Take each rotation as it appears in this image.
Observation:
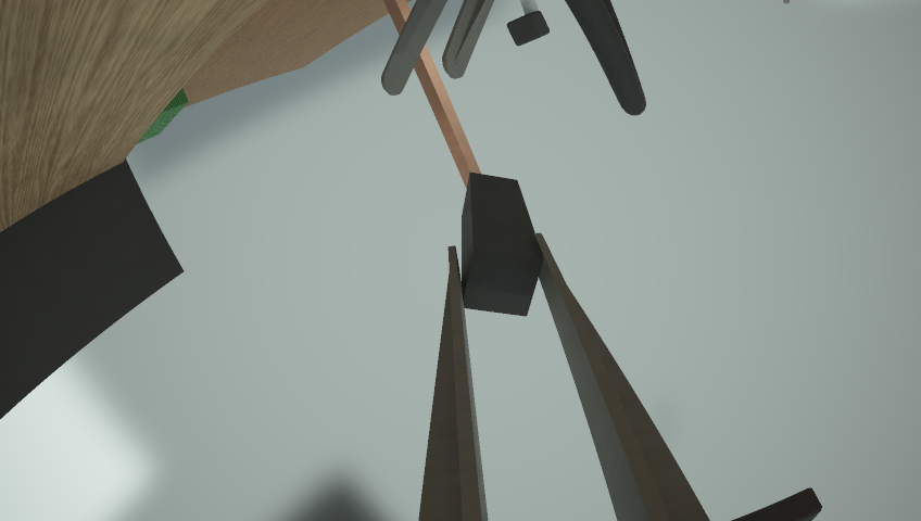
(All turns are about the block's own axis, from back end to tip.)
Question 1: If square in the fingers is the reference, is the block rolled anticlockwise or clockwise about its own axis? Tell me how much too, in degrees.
18° clockwise
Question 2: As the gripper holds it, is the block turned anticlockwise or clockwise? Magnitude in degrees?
18° clockwise
